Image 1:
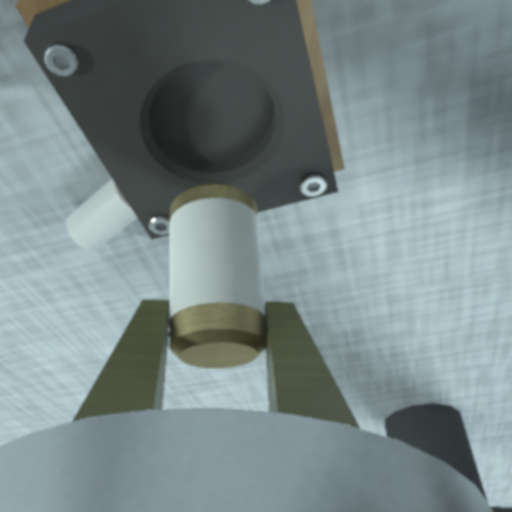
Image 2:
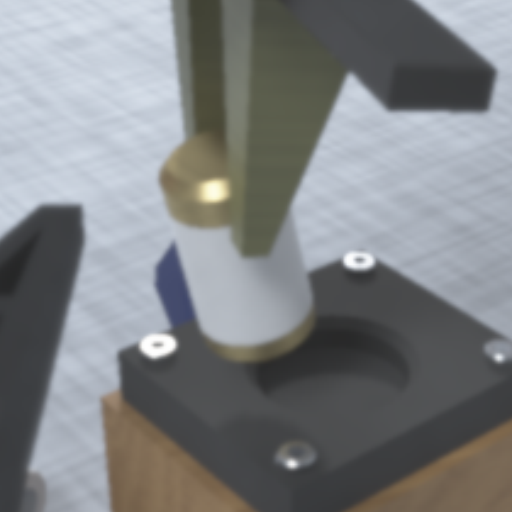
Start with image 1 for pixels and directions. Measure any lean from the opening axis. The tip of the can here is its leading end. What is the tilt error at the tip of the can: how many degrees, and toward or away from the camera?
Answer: 12° toward the camera
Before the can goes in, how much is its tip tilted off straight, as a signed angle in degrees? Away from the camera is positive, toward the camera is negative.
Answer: -12°
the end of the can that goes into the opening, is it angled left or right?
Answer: left
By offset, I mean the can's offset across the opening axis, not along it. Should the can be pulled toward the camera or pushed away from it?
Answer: pulled
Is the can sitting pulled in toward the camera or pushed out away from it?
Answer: Pushed out away from the camera, 13.7 mm.
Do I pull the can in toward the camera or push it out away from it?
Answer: Pull it in toward the camera, 13.7 mm.
